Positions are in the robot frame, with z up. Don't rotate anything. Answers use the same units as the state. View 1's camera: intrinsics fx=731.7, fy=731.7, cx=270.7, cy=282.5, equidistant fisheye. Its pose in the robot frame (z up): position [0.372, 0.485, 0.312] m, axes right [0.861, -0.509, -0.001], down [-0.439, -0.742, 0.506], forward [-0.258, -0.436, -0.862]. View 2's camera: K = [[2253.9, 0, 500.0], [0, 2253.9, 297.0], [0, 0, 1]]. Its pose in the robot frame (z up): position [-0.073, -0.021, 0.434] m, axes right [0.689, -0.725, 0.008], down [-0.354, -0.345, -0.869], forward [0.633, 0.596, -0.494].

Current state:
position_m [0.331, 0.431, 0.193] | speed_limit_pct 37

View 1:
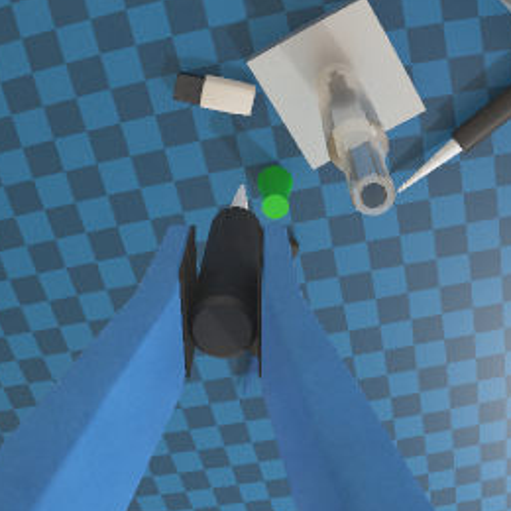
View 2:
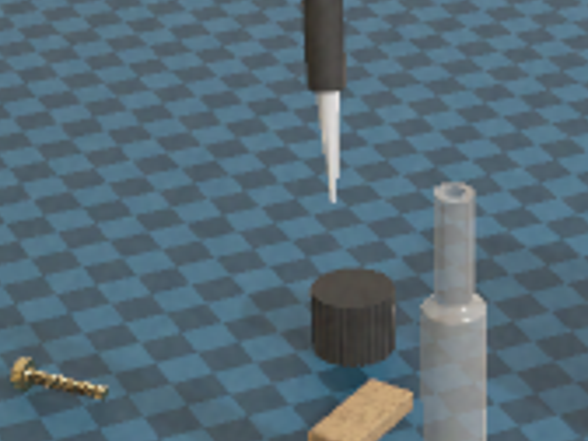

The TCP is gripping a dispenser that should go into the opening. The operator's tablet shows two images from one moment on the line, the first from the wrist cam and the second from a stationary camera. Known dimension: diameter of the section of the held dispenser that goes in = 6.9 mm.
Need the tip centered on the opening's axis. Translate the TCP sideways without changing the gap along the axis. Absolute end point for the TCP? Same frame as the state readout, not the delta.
[0.361, 0.410, 0.193]
